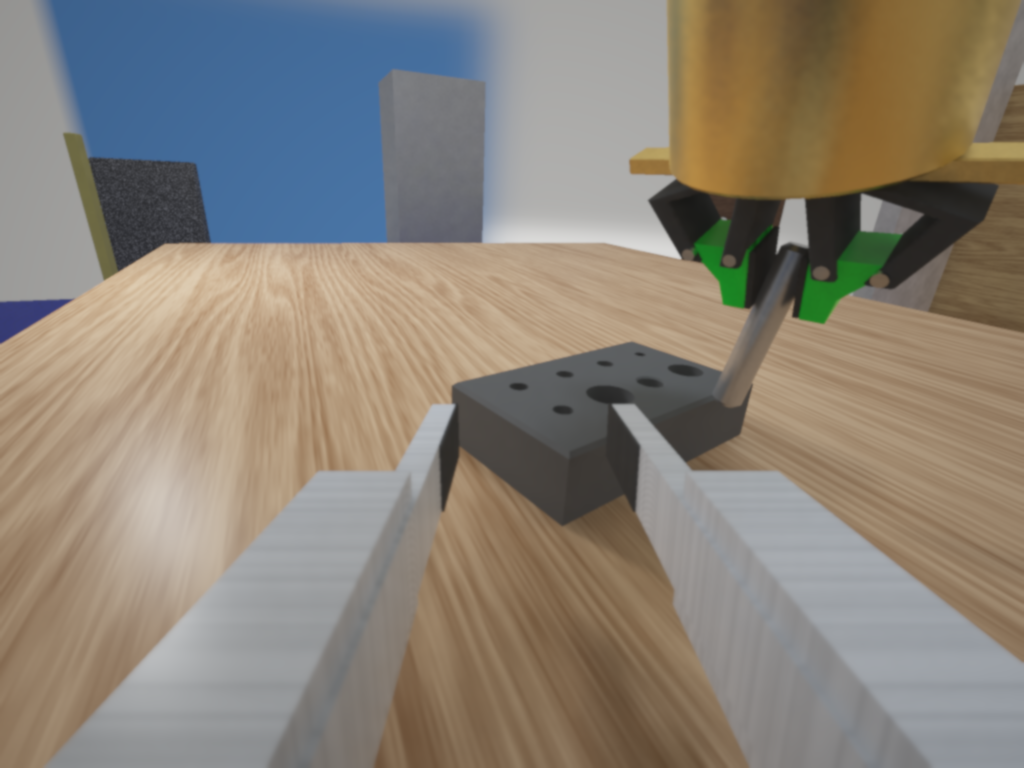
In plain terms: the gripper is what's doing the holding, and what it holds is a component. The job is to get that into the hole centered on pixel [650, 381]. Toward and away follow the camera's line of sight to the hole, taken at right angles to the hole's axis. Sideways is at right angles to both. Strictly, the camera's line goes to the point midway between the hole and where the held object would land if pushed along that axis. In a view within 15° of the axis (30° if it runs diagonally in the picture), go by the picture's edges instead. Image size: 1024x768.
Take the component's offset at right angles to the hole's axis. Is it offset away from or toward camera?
Toward
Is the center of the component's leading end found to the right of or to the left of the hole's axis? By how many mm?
32 mm right
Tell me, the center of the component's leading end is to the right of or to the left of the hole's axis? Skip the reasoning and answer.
right
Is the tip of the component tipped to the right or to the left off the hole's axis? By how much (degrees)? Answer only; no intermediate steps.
10° left
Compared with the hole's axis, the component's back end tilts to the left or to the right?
right
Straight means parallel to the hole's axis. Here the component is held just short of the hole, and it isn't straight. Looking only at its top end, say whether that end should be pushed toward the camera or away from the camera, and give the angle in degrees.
Away from the camera, 4°
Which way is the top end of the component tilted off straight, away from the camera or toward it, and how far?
Toward the camera, 4 degrees
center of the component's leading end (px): [724, 402]
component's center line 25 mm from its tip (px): [751, 348]
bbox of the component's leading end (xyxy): [715, 397, 734, 407]
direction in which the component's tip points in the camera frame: [-0.19, 0.85, 0.49]
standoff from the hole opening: 3 mm
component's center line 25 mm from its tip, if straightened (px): [738, 344]
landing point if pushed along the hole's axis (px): [723, 409]
